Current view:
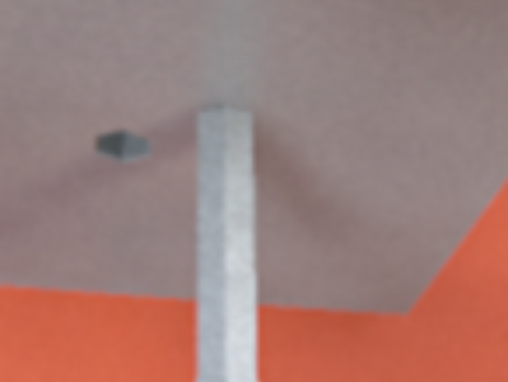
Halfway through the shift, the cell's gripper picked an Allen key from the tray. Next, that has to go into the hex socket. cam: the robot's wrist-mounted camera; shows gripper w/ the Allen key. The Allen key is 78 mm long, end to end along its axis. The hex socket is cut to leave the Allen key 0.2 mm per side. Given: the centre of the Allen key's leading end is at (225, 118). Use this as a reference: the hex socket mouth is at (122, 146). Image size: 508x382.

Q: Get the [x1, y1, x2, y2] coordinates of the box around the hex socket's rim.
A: [96, 132, 149, 160]
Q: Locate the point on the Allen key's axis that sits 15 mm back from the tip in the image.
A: (226, 257)
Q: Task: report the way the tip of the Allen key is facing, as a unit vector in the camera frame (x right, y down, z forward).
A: [-0.01, -0.93, 0.37]
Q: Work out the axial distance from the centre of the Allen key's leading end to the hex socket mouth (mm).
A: 0.3
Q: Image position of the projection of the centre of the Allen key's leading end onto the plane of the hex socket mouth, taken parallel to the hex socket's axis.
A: (225, 115)
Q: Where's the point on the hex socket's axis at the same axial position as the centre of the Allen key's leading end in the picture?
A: (122, 149)
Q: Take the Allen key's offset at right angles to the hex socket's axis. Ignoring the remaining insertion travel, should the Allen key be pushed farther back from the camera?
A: Yes.
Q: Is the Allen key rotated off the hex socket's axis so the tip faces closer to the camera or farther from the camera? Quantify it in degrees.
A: 1° closer
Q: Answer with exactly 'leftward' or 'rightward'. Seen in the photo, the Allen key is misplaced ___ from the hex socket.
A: rightward
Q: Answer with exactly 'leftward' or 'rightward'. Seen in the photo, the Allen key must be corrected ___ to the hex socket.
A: leftward
